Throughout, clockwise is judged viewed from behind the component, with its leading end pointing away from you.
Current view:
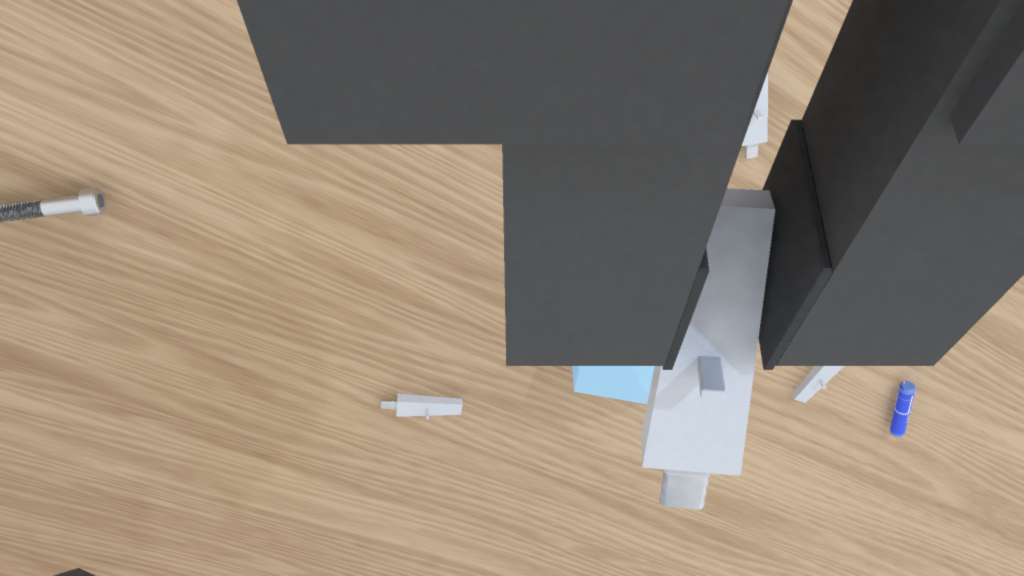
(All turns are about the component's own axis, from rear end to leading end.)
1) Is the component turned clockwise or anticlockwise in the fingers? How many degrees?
clockwise, 6 degrees
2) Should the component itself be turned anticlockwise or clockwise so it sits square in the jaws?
anticlockwise
